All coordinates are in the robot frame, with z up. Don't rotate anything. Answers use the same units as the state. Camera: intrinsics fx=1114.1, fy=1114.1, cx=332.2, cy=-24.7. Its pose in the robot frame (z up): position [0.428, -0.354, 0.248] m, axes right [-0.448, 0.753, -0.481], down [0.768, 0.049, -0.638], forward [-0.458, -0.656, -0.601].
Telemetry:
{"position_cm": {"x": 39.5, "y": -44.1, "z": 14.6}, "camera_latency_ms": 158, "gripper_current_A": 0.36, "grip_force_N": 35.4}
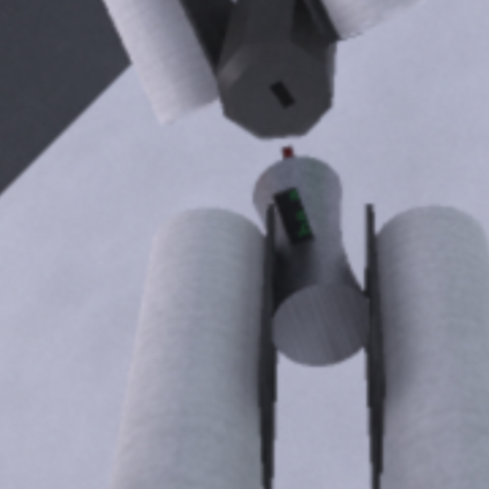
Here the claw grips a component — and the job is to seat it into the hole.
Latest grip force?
35.4 N

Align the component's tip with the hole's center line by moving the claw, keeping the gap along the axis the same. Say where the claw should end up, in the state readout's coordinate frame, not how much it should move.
{"x": 39.4, "y": -44.2, "z": 14.9}
